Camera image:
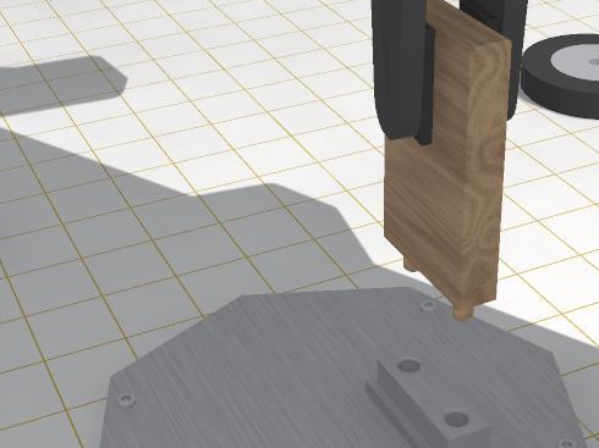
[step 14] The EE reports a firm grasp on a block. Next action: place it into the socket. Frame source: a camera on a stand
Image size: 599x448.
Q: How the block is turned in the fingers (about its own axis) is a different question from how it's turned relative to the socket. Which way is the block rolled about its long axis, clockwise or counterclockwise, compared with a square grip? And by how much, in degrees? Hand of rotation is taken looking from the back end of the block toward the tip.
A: 8 deg counterclockwise

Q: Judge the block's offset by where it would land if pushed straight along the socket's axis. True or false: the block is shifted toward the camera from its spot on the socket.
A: False

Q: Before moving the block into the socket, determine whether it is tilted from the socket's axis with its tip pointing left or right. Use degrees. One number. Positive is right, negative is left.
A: 0

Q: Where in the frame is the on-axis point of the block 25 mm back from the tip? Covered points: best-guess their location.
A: [440, 190]

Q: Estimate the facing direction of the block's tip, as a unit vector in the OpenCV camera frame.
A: [0.02, 0.87, 0.48]

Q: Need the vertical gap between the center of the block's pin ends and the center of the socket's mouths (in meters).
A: 0.024

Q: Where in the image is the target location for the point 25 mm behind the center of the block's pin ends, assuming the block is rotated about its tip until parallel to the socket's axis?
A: [440, 190]

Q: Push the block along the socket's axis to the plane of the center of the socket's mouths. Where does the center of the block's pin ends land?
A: [434, 382]

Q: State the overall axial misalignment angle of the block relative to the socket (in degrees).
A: 0
